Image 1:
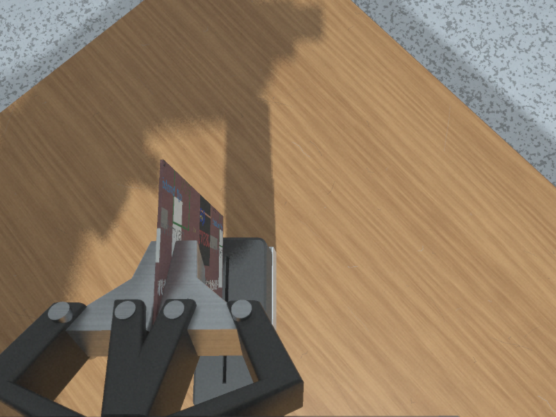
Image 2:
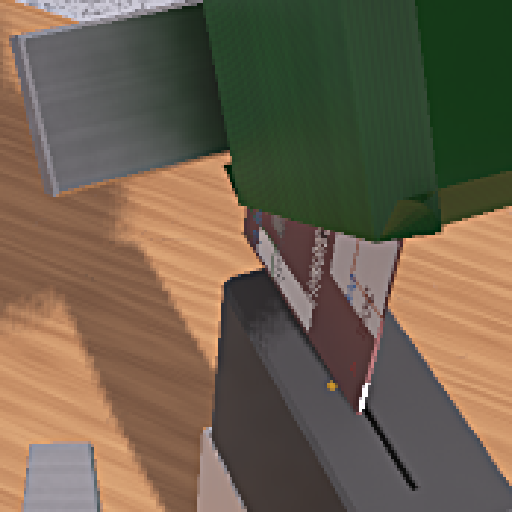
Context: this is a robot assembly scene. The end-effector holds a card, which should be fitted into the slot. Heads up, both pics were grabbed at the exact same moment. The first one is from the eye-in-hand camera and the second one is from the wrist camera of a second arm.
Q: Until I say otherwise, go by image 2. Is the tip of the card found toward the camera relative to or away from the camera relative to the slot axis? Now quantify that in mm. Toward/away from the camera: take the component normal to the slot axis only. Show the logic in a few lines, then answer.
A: Tip at [298, 318], slot at [348, 381]
Gap along the axis ≈ 0.2 mm
Pushed straight in, it lands at [298, 319]
Its miss has a component of 51.7 px away from the camera
Scale that way ≈ 3.67 px/mm
Offset = 51.7 / 3.67 = 14.1 mm
Final answer: Away, 14.1 mm
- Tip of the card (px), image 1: [221, 275]
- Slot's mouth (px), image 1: [225, 317]
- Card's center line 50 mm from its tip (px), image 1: [194, 272]
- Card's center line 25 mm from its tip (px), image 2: [312, 232]
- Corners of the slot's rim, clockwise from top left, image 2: [290, 292], [295, 291], [415, 483], [409, 485]
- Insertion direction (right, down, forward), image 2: [-0.03, 0.64, 0.76]
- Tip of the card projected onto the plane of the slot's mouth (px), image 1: [221, 275]
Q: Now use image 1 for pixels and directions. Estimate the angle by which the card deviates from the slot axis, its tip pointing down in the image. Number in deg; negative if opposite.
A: 0
